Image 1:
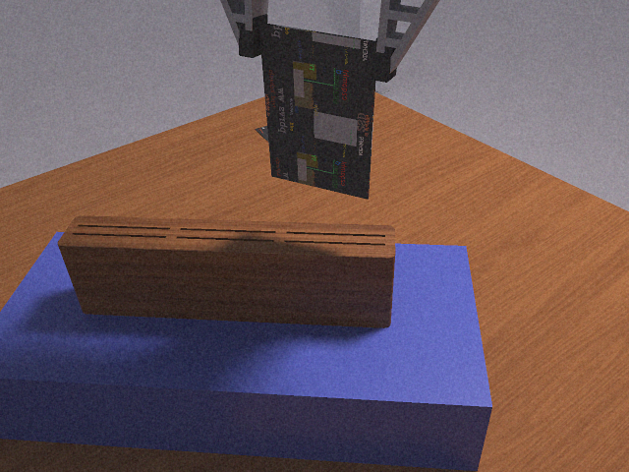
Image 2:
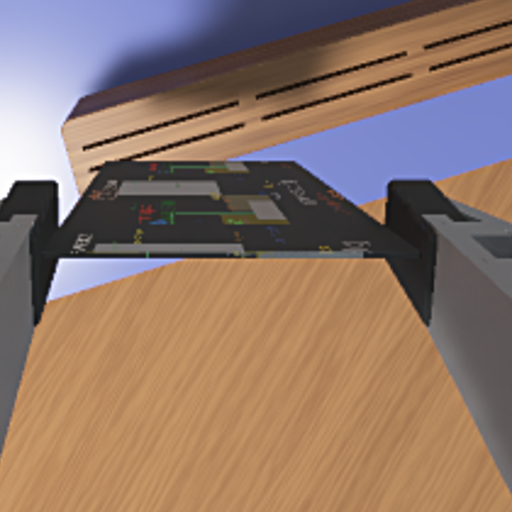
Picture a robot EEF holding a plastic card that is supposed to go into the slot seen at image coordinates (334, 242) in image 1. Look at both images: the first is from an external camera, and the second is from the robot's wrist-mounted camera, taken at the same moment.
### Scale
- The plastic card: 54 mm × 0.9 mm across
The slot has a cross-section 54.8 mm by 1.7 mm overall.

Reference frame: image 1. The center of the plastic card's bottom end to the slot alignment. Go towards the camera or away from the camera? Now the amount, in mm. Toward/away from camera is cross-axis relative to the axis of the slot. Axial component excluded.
Towards, 8 mm

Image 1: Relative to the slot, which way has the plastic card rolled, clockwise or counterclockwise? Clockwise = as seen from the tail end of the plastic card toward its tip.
Clockwise

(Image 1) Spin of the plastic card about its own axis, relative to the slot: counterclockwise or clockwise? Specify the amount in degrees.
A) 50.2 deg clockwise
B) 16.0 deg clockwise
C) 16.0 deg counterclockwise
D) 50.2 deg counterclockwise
B

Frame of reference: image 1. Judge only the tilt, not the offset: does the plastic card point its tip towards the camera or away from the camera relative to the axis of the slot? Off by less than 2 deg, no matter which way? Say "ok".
Away
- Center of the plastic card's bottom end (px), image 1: [319, 187]
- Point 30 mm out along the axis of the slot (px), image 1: [333, 197]
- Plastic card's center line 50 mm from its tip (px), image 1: [317, 104]
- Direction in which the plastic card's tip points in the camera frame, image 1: [0.02, 0.72, 0.70]
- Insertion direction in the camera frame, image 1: [0.03, 0.79, 0.61]
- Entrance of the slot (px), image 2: [161, 125]
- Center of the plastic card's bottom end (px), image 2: [200, 162]
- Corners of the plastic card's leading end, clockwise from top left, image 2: [110, 160], [289, 160], [289, 164], [110, 164]
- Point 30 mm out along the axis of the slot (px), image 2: [165, 146]
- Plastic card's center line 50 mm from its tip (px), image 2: [212, 200]
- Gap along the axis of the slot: 31 mm
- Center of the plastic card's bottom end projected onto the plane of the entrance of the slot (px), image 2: [190, 138]
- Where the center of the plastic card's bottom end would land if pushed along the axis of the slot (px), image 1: [320, 234]

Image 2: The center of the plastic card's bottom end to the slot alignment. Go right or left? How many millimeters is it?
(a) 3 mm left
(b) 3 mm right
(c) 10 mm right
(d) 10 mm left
d

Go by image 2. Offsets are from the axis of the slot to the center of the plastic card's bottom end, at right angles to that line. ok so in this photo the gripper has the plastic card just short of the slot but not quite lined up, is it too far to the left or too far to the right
too far to the right
